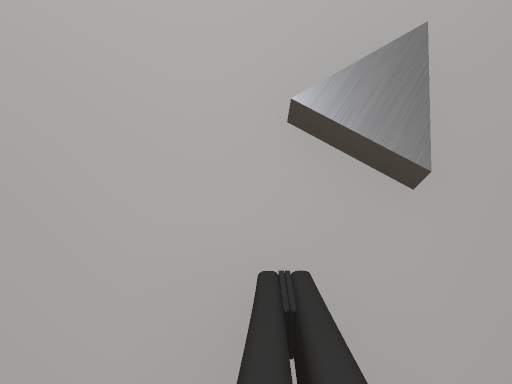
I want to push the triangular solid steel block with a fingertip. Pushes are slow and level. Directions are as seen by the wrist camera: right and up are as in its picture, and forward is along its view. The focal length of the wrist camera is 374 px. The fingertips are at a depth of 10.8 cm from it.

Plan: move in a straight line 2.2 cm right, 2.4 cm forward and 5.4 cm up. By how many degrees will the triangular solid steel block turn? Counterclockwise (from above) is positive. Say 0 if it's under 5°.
-11

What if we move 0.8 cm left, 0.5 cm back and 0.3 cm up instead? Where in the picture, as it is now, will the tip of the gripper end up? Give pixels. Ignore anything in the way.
(257, 286)

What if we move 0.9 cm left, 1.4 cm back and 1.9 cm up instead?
(252, 233)
